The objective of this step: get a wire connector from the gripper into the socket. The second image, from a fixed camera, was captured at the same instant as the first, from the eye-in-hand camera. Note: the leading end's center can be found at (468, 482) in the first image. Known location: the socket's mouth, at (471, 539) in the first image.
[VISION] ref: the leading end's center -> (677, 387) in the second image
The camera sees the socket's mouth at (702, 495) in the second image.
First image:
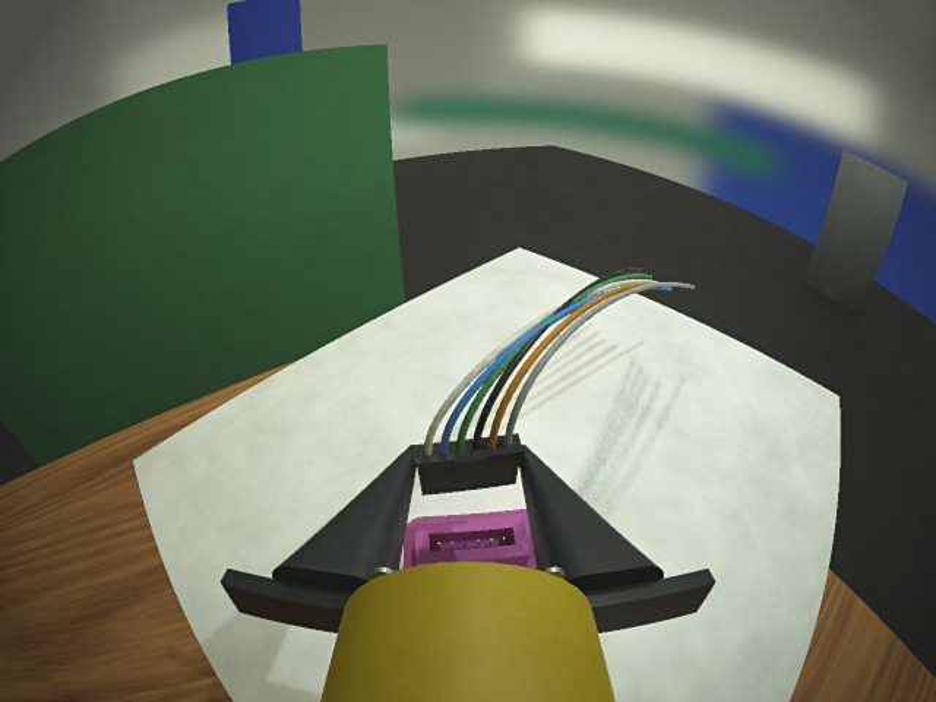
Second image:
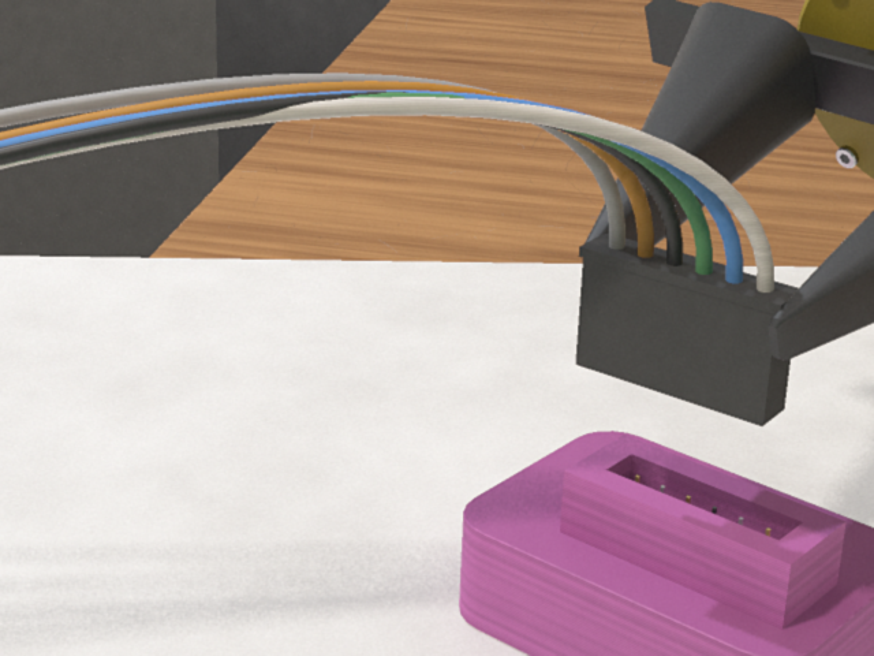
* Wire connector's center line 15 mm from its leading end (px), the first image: (468, 462)
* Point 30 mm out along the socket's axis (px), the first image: (472, 510)
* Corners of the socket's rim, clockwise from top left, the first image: (428, 533), (513, 527), (515, 544), (428, 551)
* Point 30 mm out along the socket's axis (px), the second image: (717, 356)
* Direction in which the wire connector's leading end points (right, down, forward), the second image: [-0.03, 0.91, 0.42]
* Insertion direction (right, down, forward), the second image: [-0.03, 0.91, 0.42]
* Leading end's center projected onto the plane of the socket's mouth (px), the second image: (664, 523)
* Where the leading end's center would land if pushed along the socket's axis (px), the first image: (468, 513)
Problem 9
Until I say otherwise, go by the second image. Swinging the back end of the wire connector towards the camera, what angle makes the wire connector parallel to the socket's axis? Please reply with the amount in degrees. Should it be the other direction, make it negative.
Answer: 0
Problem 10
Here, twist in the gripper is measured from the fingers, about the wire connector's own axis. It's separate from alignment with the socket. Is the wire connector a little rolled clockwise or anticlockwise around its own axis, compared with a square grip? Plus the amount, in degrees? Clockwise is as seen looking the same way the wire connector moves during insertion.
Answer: 8° anticlockwise
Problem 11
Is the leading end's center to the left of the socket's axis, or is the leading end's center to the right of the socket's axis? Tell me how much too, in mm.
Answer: 6.6 mm left
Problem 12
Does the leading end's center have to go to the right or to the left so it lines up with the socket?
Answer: Right
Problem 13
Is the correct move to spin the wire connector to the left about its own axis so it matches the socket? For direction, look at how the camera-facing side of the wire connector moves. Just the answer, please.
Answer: Yes
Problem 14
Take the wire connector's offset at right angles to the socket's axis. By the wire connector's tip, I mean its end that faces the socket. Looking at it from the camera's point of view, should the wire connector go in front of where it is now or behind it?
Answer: behind
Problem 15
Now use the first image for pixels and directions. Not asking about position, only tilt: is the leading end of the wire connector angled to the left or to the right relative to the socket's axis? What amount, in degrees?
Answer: 0°
